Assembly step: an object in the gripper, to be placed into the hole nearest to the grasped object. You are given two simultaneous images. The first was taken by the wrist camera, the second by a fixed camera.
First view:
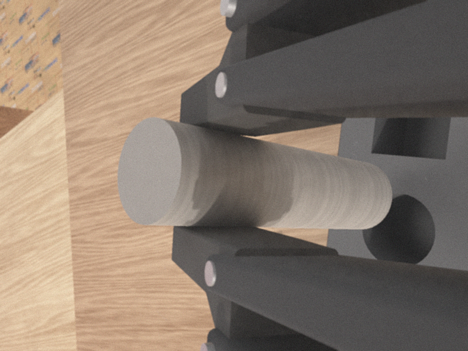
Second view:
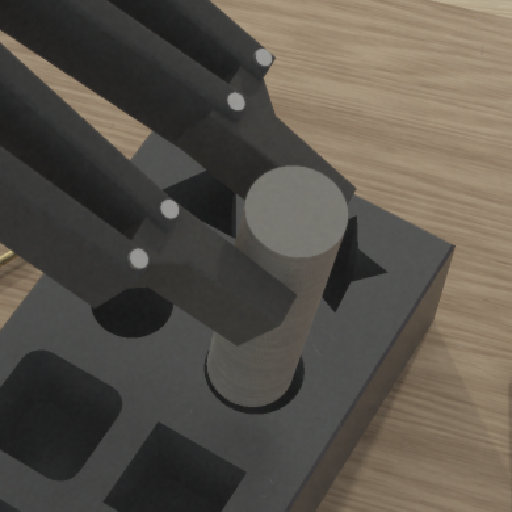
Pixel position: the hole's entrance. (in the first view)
(396, 230)

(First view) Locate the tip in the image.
(360, 195)

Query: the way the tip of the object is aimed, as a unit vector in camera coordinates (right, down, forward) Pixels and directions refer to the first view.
[0.70, 0.09, 0.71]

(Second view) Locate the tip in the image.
(250, 366)

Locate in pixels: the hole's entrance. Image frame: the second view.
(254, 368)

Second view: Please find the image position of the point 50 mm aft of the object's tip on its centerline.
(273, 289)

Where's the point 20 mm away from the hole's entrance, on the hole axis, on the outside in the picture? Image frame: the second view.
(258, 336)

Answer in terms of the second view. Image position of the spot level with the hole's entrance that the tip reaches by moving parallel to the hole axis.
(244, 409)

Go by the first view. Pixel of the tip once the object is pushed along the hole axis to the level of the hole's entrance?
(390, 196)

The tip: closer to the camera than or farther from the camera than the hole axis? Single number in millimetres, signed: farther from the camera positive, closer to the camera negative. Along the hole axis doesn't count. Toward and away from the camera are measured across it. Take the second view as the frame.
-13.6

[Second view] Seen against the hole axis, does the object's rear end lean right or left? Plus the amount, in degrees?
right, 3.9 degrees

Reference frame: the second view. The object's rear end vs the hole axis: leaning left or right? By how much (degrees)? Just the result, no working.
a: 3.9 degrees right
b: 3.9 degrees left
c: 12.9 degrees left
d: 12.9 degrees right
a

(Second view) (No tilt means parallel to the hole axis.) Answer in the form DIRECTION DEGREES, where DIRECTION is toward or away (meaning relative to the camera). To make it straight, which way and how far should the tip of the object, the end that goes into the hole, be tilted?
toward 4.0

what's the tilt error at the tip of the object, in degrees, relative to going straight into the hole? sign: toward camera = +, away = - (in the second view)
-4.0°

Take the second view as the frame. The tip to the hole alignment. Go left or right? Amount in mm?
right, 1.2 mm

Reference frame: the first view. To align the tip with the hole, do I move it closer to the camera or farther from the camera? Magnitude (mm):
closer, 1.7 mm

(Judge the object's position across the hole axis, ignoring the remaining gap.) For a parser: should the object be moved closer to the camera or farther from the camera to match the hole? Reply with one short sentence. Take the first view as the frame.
It should be moved closer to the camera.

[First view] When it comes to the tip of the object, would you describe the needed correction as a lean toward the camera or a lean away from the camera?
Away

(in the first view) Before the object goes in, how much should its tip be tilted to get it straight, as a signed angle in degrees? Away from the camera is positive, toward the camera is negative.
+4.6°
